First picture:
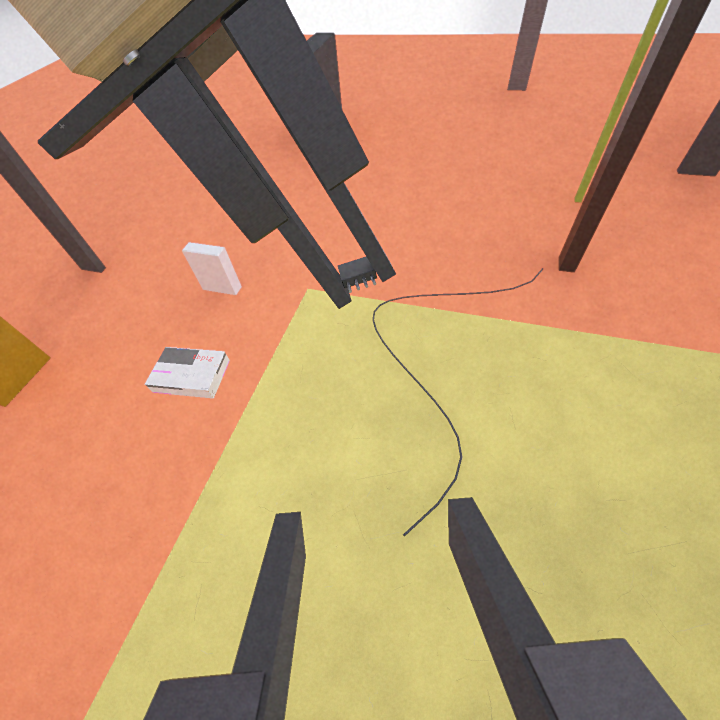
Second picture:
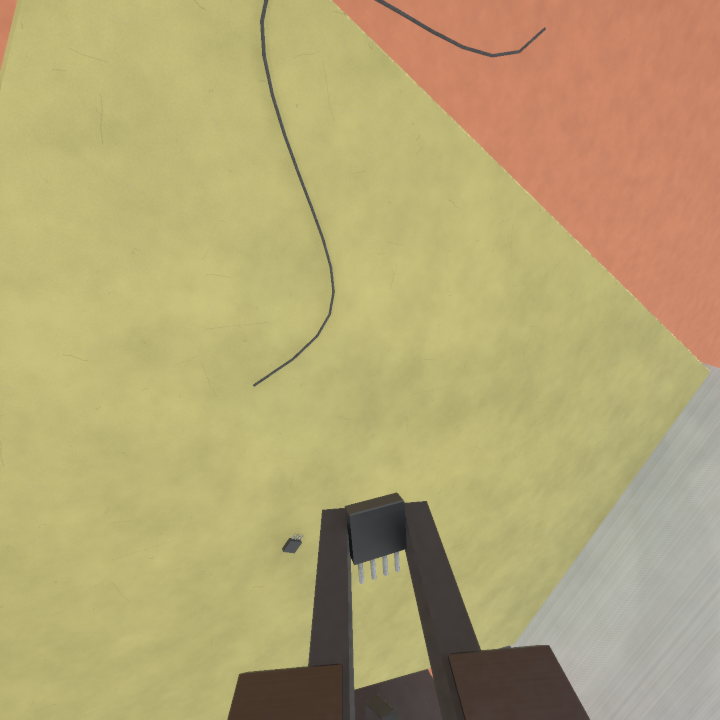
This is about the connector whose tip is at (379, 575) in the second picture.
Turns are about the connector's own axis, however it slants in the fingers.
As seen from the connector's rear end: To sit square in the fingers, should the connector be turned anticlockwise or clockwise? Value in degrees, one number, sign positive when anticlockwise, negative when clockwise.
-16.2
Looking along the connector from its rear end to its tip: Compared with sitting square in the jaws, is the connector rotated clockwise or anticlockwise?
anticlockwise
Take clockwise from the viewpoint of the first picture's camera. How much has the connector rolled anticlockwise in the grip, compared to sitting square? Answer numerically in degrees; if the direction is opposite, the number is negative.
-16.2
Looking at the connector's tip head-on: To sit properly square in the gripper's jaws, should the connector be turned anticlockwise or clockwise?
anticlockwise
